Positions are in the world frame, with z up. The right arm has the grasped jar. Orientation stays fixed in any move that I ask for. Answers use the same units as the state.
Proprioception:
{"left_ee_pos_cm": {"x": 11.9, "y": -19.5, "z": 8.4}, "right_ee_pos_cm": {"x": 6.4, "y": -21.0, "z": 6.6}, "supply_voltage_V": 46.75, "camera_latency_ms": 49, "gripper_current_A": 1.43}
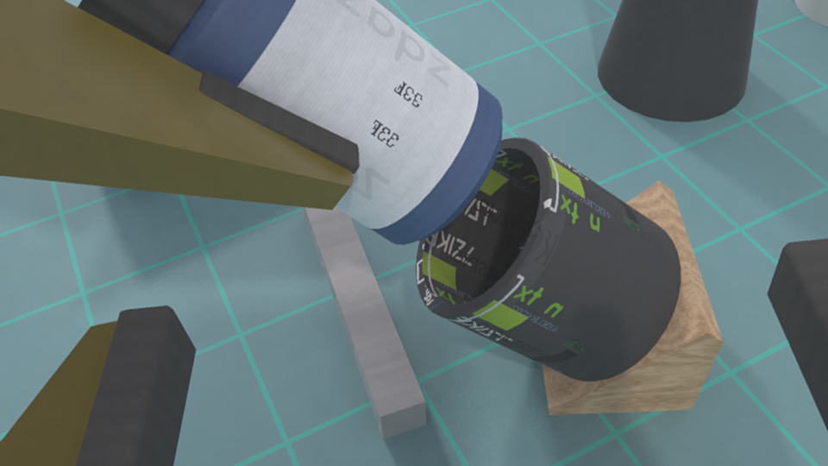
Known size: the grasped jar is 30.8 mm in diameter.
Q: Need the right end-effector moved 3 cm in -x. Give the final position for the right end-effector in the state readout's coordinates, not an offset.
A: {"x": 3.4, "y": -21.0, "z": 6.6}
